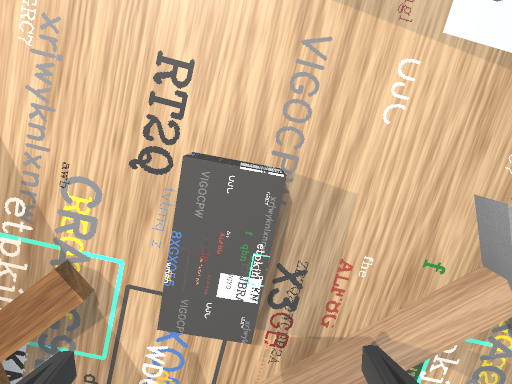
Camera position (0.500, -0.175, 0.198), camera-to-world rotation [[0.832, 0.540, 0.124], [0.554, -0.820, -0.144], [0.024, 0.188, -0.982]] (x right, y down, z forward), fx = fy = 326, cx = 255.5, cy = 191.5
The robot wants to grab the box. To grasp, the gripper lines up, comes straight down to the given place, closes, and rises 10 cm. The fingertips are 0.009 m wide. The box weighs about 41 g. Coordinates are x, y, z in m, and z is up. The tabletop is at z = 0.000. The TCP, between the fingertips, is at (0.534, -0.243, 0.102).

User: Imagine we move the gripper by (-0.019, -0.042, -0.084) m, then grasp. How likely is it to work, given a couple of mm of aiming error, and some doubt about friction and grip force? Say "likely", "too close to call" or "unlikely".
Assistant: unlikely

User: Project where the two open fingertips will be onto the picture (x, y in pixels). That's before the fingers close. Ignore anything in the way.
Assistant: (86, 301) and (246, 298)
